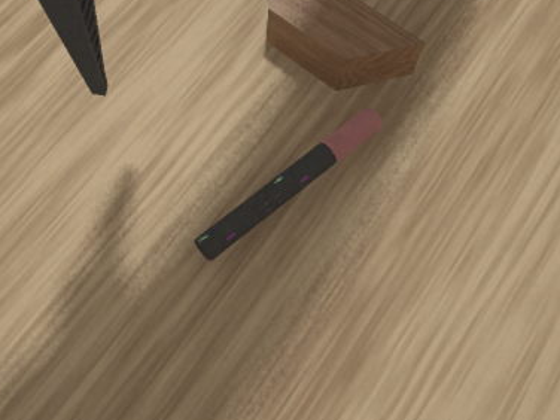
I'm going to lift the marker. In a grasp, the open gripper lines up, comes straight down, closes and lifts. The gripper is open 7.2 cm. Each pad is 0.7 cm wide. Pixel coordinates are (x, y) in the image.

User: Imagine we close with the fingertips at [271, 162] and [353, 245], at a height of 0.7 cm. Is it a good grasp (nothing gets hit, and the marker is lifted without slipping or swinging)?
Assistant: Yes
